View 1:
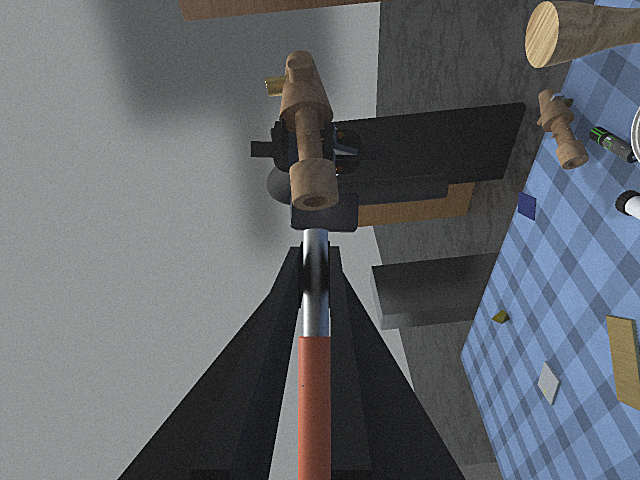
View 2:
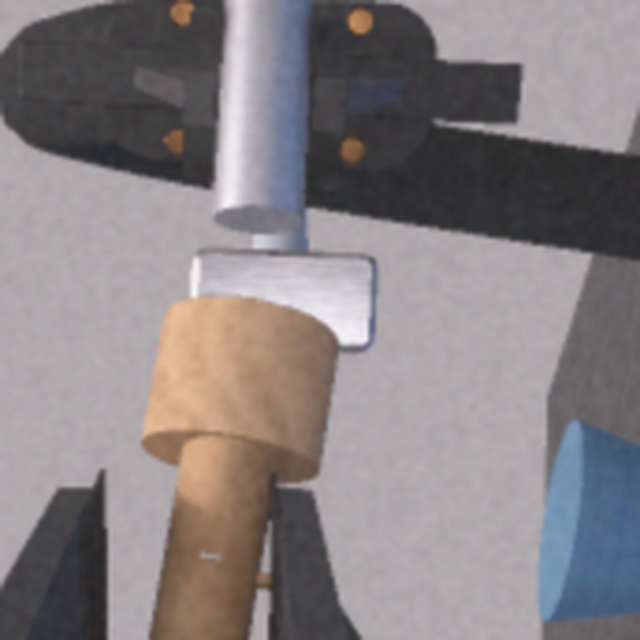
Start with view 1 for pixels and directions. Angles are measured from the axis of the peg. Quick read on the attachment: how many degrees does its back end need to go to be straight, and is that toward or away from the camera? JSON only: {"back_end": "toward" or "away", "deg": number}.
{"back_end": "toward", "deg": 6}
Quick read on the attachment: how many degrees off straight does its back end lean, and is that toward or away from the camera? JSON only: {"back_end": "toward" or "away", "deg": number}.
{"back_end": "away", "deg": 6}
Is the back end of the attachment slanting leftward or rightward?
It slants leftward.
